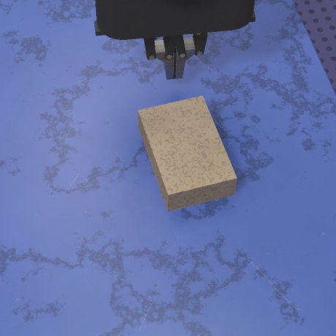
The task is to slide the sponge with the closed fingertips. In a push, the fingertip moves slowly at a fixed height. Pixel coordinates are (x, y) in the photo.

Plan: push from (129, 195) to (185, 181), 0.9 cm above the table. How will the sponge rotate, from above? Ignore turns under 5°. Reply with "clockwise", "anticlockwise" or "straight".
anticlockwise
